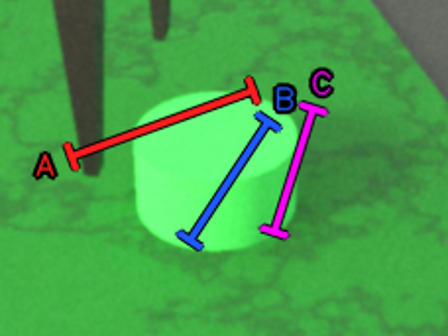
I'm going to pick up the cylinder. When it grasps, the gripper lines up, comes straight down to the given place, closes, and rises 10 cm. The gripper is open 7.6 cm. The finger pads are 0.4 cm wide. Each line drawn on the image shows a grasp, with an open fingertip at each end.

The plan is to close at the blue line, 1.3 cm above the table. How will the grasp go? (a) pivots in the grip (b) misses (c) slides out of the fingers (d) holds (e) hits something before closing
d
